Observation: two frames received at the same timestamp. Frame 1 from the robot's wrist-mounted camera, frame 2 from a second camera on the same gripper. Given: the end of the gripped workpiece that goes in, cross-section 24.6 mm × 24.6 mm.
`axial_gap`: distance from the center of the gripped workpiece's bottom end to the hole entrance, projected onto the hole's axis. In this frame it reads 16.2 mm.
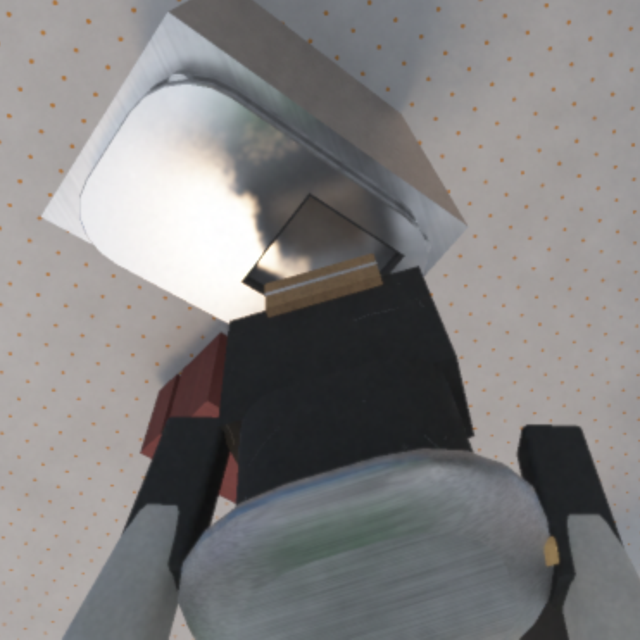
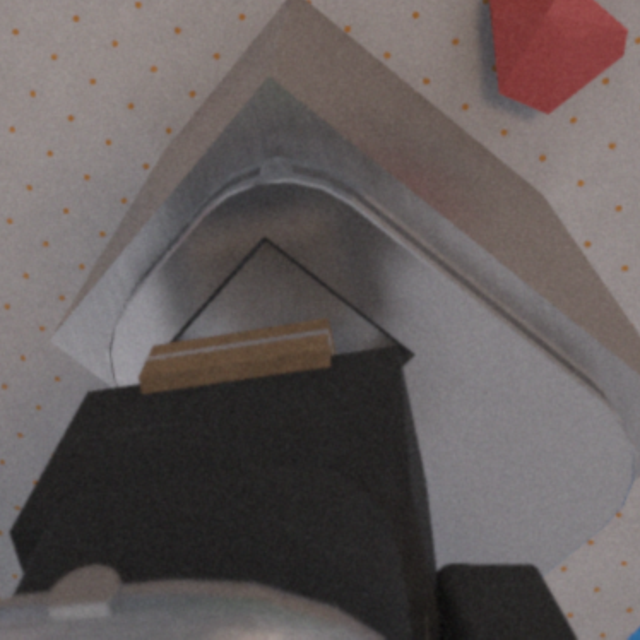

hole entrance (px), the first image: [323, 268]
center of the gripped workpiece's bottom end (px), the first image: [333, 309]
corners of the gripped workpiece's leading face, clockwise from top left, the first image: [268, 282], [370, 253], [393, 333], [299, 360]
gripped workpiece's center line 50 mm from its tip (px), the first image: [362, 494]
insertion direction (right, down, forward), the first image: [-0.12, -0.43, 0.89]
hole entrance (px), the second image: [278, 361]
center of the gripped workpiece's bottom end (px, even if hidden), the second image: [259, 407]
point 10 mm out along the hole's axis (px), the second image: [274, 394]
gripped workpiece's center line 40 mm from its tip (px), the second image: [219, 613]
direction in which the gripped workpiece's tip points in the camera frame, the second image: [0.16, -0.29, 0.94]
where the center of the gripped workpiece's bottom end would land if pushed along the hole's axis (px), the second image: [266, 351]
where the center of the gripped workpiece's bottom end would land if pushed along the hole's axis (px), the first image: [330, 273]

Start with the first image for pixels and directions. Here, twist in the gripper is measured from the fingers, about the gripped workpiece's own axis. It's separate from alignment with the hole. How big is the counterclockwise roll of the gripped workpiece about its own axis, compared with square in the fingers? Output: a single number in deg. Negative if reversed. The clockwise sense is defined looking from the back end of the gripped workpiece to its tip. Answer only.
15

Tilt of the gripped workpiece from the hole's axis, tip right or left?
left

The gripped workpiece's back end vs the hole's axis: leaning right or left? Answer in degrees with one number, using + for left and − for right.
-2

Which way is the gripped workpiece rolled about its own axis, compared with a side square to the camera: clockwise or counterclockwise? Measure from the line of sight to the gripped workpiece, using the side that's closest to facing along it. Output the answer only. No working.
counterclockwise

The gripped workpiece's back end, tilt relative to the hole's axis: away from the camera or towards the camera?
away

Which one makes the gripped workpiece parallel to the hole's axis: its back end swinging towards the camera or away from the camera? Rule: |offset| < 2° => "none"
none

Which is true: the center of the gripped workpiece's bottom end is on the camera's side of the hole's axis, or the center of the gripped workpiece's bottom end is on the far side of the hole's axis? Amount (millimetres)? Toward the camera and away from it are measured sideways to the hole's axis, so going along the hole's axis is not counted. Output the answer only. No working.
far side, 2 mm

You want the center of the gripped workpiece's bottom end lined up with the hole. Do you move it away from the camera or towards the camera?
towards

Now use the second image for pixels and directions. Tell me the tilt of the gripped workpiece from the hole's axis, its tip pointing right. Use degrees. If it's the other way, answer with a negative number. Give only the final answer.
2

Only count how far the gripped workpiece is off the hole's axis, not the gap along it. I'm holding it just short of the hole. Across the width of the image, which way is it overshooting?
To the left.

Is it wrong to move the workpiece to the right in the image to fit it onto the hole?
No

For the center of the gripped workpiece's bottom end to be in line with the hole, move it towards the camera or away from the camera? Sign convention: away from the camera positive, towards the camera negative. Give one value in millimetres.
1

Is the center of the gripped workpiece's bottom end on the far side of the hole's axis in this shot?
no
